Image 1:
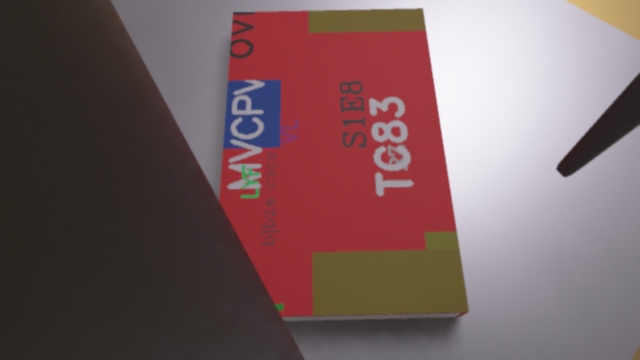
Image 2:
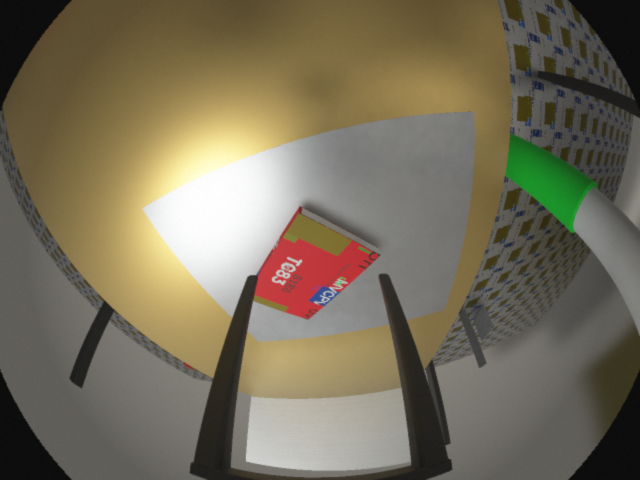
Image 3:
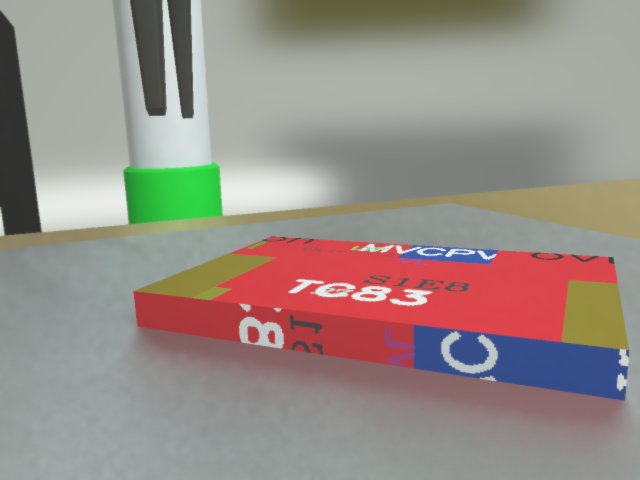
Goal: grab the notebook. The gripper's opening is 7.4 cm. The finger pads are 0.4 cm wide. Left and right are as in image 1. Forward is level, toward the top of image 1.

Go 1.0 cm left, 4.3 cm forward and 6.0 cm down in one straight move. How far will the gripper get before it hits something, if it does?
About 6.1 cm
